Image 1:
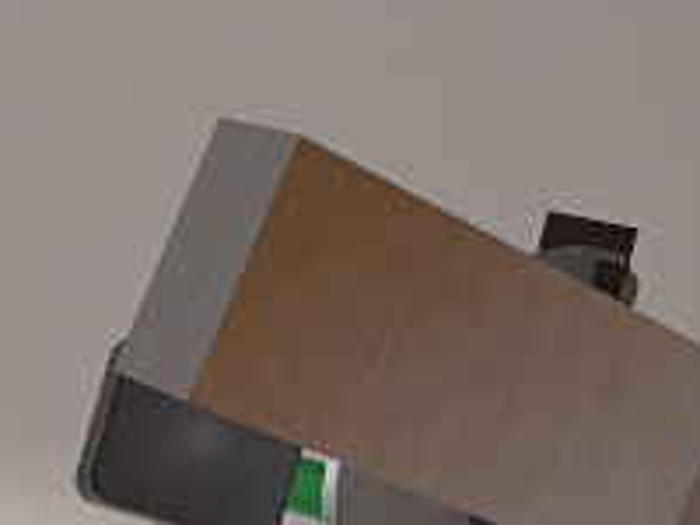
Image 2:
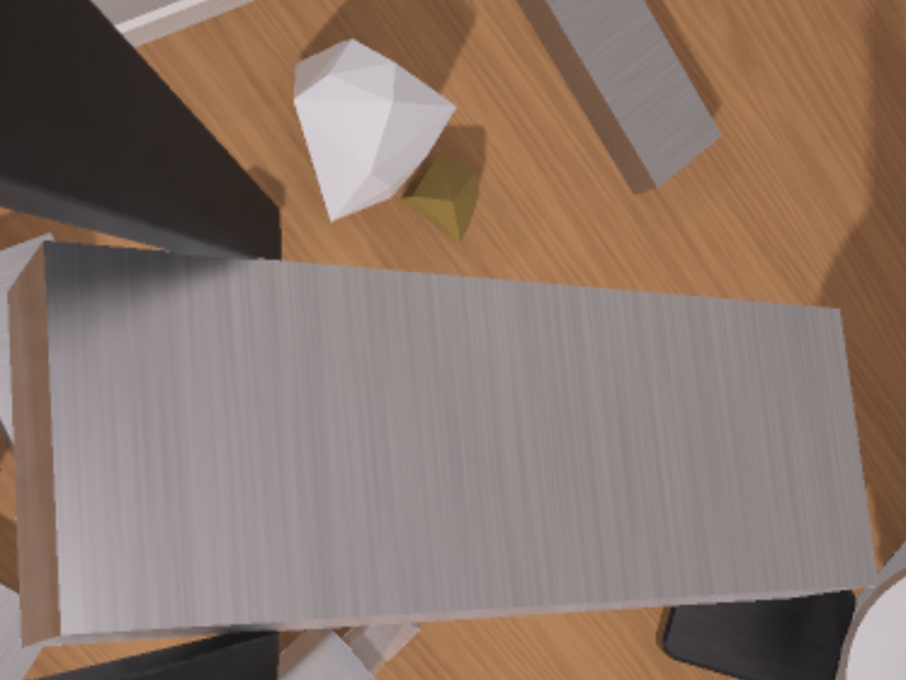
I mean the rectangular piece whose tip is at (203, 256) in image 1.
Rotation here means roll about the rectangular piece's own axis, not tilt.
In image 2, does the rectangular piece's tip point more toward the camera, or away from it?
away

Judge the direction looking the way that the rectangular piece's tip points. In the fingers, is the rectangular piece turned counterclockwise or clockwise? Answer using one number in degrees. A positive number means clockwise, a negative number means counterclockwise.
-11
